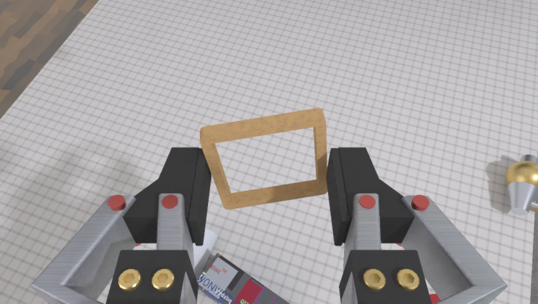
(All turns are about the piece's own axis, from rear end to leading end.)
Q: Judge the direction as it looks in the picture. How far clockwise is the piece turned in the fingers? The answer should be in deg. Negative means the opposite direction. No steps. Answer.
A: -7

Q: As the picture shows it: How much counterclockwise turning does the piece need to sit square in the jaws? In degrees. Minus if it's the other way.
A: -7
